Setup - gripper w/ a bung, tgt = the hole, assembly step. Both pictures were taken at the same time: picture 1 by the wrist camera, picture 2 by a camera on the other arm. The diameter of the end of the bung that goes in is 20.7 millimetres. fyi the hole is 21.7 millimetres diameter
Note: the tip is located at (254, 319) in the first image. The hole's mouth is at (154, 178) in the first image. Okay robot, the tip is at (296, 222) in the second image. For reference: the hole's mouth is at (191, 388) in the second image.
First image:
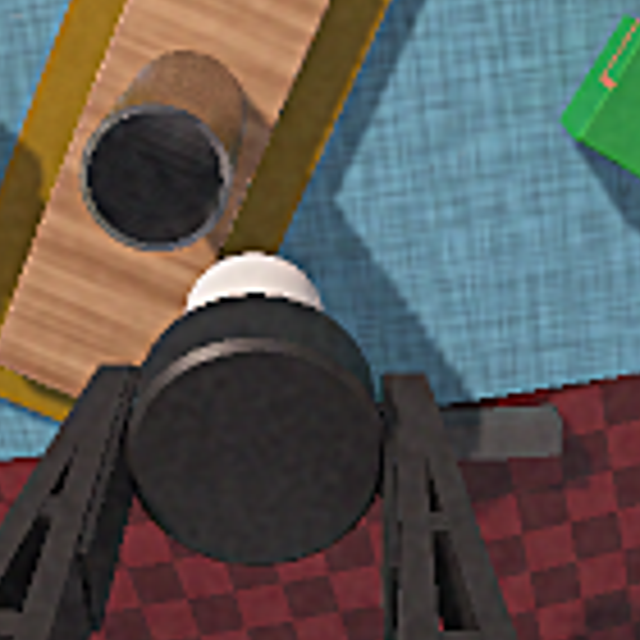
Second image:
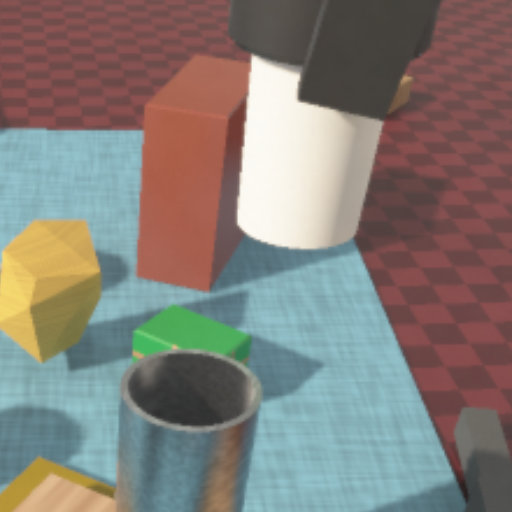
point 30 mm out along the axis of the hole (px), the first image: (127, 239)
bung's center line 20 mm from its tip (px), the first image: (255, 378)
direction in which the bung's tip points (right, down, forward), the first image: [-0.09, -0.23, 0.97]
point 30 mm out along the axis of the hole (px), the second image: (208, 220)
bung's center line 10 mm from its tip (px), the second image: (306, 160)
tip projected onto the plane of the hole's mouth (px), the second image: (275, 343)
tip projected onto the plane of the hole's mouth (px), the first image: (260, 264)
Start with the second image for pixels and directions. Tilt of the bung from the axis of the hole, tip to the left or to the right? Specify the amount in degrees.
0°
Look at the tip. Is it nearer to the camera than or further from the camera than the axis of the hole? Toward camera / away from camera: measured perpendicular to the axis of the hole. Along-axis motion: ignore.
further
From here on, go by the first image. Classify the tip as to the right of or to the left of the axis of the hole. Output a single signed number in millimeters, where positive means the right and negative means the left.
20
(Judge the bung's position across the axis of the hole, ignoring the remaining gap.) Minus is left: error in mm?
20 mm
